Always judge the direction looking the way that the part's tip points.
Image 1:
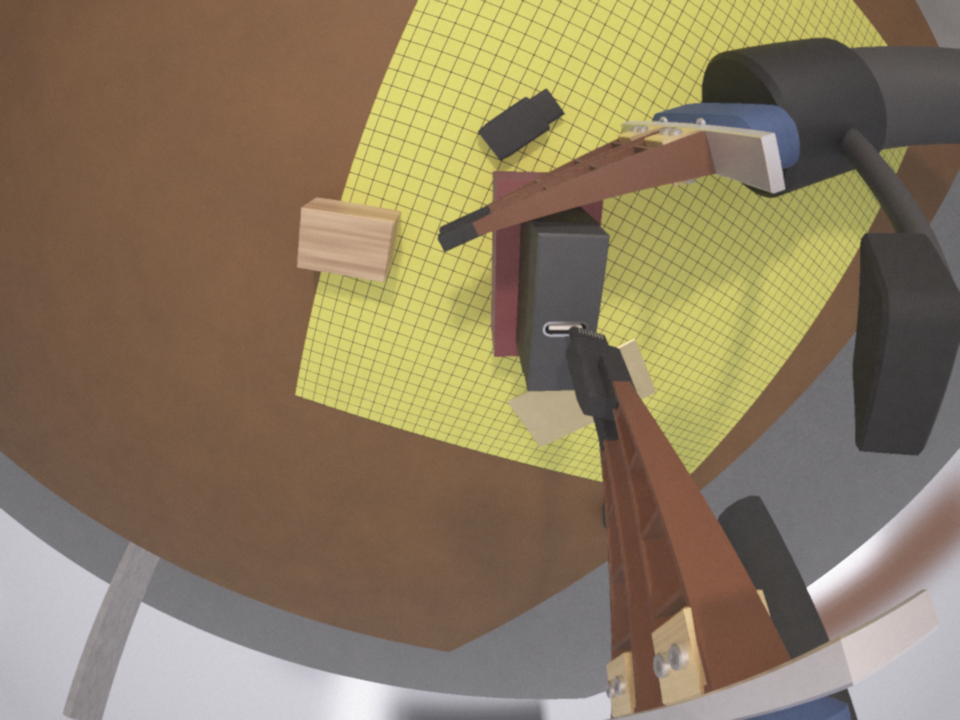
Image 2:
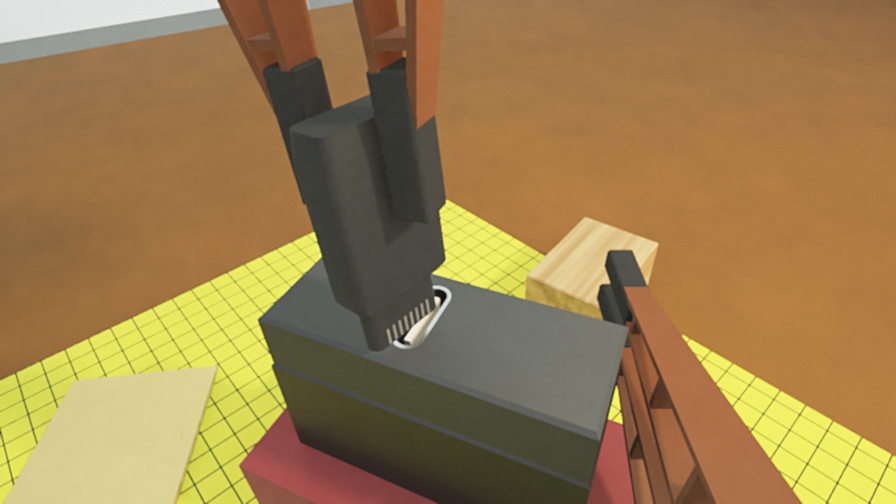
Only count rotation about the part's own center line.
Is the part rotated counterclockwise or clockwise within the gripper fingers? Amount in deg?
clockwise, 17°
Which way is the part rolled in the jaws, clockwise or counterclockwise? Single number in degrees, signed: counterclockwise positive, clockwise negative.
-17
